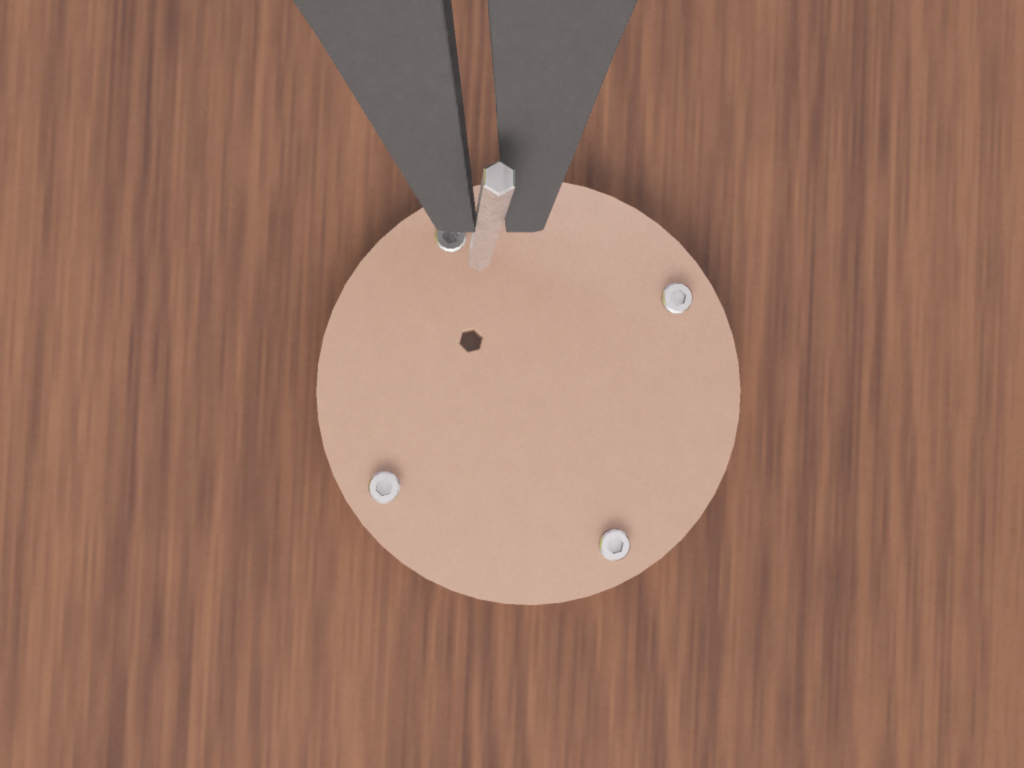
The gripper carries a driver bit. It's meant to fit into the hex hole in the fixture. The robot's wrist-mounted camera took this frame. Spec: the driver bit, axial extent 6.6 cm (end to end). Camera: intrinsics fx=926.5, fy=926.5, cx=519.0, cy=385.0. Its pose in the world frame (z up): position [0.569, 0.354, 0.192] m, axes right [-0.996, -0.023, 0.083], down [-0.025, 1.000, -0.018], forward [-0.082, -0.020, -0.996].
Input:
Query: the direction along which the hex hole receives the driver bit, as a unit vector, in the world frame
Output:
[0.00, 0.00, -1.00]
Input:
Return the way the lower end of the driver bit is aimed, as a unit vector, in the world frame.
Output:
[0.00, 0.00, -1.00]
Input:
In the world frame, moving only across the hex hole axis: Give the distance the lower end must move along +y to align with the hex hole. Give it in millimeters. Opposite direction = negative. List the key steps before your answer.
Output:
Move right ≈ -1.2 mm, along [-1.00, -0.02, 0.00]
Move toward the bottom of the picture ≈ 15.1 mm, along [-0.02, 1.00, 0.00]
y: -1.2 × -0.02 + 15.1 × 1.0 = 15.1 mm
Answer: 15.1
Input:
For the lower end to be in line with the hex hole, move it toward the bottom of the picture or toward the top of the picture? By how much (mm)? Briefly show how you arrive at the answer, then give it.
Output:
Lower end at [478, 260], hex hole at [471, 340]
Gap along the axis ≈ 6.0 mm
Pushed straight in, it lands at [477, 264]
Its miss has a component of 75.5 px toward the top of the picture
Scale that way ≈ 5.01 px/mm
Offset = 75.5 / 5.01 = 15.1 mm
Answer: Down, 15.1 mm
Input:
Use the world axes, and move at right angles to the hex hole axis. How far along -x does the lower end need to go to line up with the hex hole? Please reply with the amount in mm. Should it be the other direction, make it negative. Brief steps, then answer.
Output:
Move right ≈ -1.2 mm, along [-1.00, -0.02, 0.00]
Move toward the bottom of the picture ≈ 15.1 mm, along [-0.02, 1.00, 0.00]
x: -1.2 × -1.0 + 15.1 × -0.02 = 0.9 mm
Answer: -0.9
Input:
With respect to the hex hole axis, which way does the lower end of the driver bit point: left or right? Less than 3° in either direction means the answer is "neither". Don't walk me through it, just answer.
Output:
neither
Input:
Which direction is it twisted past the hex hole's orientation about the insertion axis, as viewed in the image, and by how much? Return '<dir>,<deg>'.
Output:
counterclockwise,14
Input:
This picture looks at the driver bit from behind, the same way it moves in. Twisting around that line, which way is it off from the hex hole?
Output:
Counterclockwise.
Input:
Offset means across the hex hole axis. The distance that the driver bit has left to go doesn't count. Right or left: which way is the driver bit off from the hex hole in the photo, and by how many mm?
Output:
Right, 1.2 mm
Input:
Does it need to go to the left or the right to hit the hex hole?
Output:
left
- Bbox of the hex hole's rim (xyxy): [459, 329, 482, 351]
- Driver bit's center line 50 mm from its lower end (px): [492, 204]
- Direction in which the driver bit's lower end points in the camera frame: [-0.08, 0.02, 1.00]
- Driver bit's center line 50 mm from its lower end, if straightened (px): [492, 204]
